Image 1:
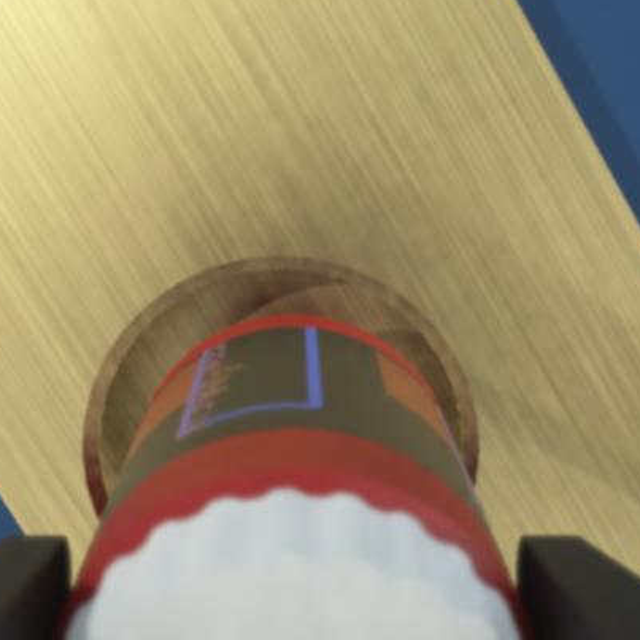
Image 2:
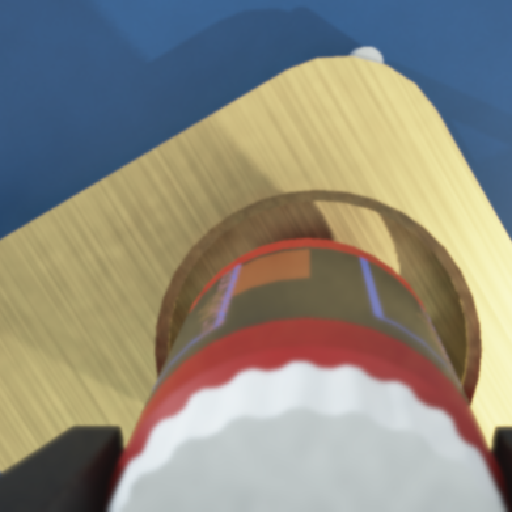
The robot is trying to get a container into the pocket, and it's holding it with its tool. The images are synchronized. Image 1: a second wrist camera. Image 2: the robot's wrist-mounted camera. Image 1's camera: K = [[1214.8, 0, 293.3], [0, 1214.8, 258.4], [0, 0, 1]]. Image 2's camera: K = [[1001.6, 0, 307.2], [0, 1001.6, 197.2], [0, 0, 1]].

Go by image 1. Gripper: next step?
It's lined up and straight, so guide it straight in.
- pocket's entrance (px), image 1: [280, 451]
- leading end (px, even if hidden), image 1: [293, 463]
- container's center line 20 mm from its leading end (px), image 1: [293, 522]
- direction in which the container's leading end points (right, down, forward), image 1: [0.00, -0.16, 0.99]
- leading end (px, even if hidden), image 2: [307, 363]
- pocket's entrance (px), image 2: [318, 352]
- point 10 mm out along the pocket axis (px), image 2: [319, 371]
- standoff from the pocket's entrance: 5.4 mm
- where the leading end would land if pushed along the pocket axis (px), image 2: [307, 353]
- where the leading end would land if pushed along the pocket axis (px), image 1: [293, 450]

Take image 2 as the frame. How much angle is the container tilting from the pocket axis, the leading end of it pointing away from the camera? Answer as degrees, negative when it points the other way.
0
